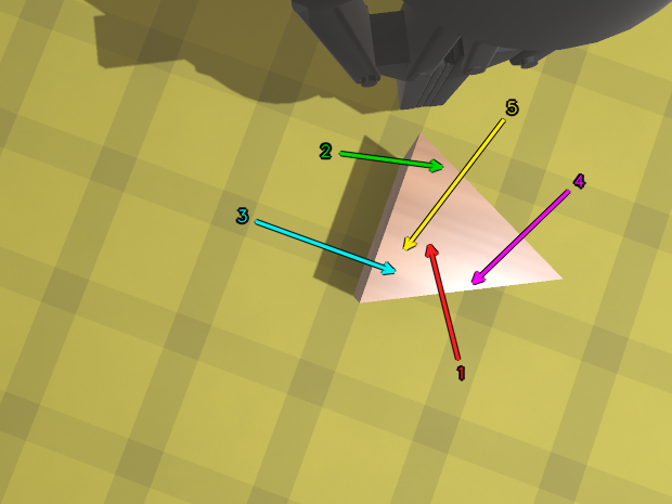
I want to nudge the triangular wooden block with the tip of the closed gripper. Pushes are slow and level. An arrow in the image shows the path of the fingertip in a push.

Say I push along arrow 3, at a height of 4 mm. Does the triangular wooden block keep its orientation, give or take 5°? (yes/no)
no
